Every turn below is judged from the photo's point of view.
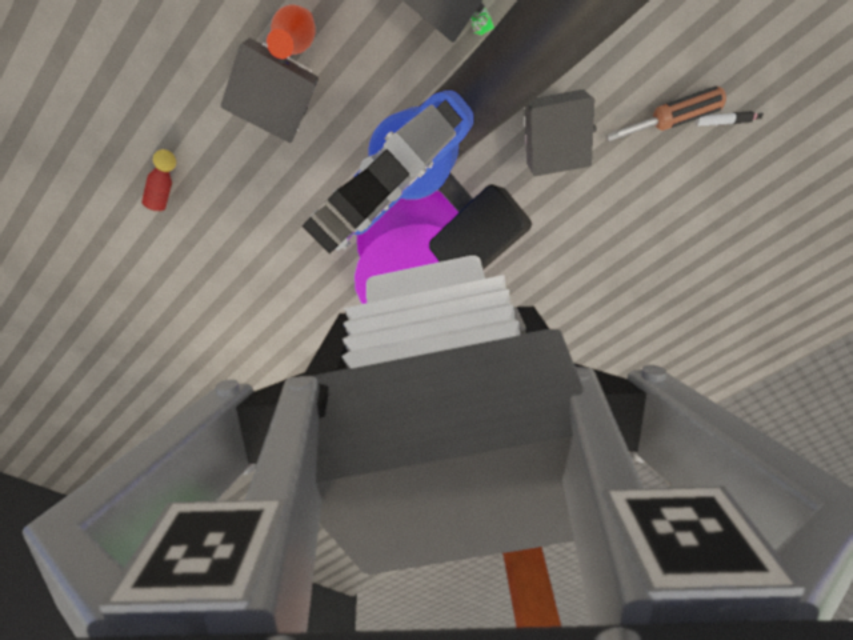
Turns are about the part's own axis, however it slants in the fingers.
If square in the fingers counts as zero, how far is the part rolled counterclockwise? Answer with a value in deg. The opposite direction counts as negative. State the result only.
9
